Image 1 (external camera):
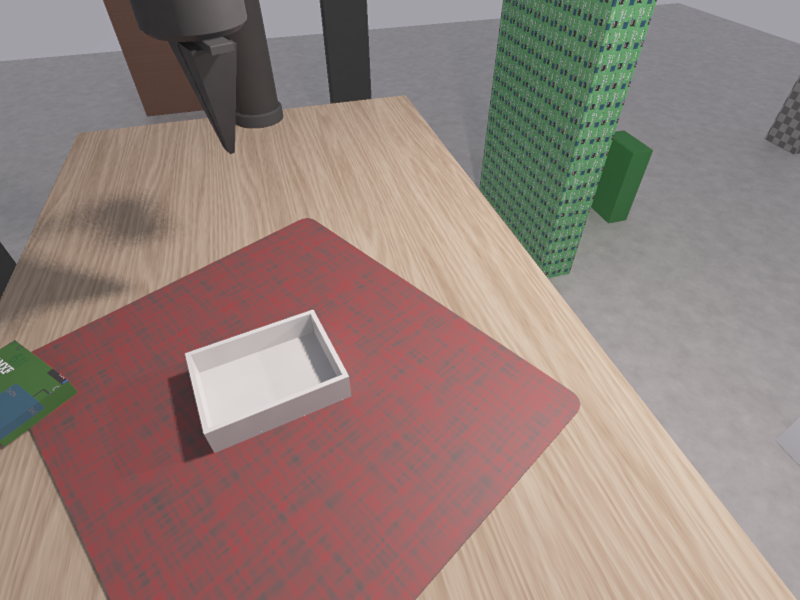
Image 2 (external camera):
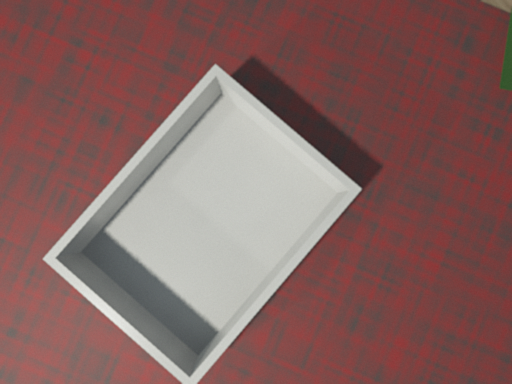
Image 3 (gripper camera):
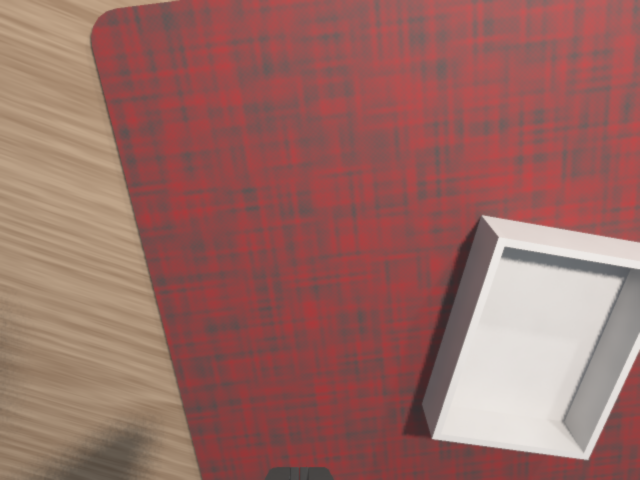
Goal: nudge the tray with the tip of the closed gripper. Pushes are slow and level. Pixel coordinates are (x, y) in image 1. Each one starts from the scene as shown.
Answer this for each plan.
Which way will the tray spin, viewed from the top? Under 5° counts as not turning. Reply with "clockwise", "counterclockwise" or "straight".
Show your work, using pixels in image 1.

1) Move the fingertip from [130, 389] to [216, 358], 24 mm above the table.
Center of mass: [269, 378]
Looking along the push, its line passes 33 mm left of the center of mass.
Pushing on the left turns it clockwise.
Answer: clockwise

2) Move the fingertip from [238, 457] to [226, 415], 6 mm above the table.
Center of mass: [269, 378]
Looking along the push, its line passes 44 mm left of the center of mass.
Pushing on the left turns it clockwise.
Answer: clockwise

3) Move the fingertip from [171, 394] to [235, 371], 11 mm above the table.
Center of mass: [269, 378]
Looking along the push, its line passes 21 mm left of the center of mass.
Pushing on the left turns it clockwise.
Answer: clockwise

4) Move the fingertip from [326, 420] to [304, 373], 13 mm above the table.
Center of mass: [269, 378]
Looking along the push, its line passes 30 mm right of the center of mass.
Pushing on the right turns it counterclockwise.
Answer: counterclockwise

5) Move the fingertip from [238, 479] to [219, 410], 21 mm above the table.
Center of mass: [269, 378]
Looking along the push, its line passes 46 mm left of the center of mass.
Pushing on the left turns it clockwise.
Answer: clockwise
